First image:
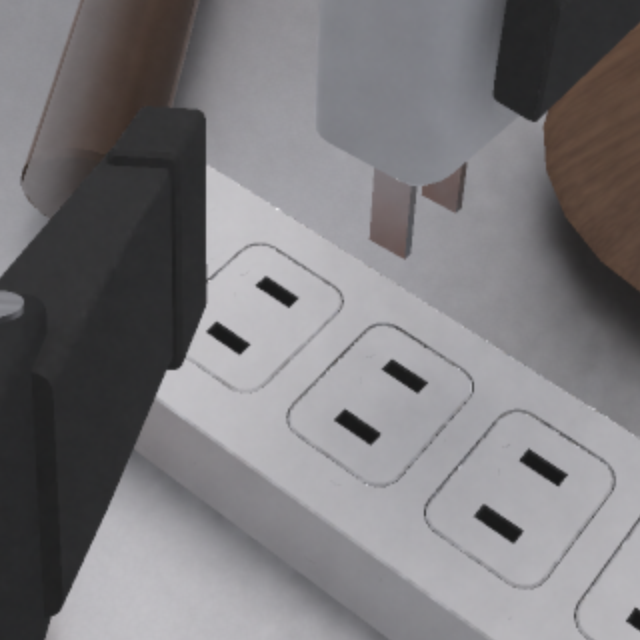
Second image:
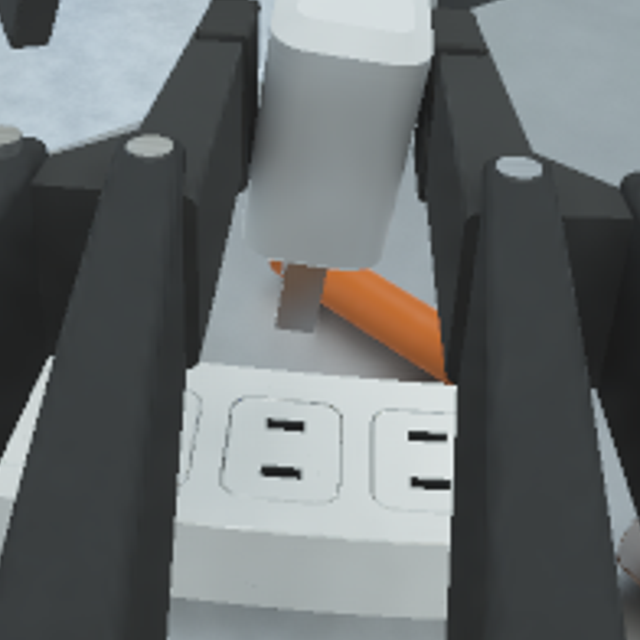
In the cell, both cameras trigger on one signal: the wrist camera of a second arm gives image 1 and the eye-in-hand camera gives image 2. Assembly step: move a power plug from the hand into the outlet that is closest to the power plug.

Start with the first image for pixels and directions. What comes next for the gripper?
Swing the power plug's top 7° to the near side, pivoting on its tip. Move the power plug 2.9 mm left and 4.3 mm to the near side. Then slide it straight in.
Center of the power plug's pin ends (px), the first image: [416, 225]
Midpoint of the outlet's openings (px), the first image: [381, 401]
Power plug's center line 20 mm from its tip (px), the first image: [426, 118]
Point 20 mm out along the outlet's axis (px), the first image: [387, 329]
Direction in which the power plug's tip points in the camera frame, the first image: [-0.08, 0.75, 0.66]
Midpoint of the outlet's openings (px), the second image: [283, 448]
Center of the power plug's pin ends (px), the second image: [297, 302]
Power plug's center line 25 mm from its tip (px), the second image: [319, 184]
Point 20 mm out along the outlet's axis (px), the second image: [290, 371]
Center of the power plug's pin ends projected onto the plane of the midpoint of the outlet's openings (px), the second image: [281, 467]
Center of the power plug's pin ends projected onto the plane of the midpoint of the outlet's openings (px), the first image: [401, 380]
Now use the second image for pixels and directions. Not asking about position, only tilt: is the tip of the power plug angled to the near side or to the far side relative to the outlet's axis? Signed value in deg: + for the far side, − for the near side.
6
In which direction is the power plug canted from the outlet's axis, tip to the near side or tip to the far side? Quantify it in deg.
Far side, 6°
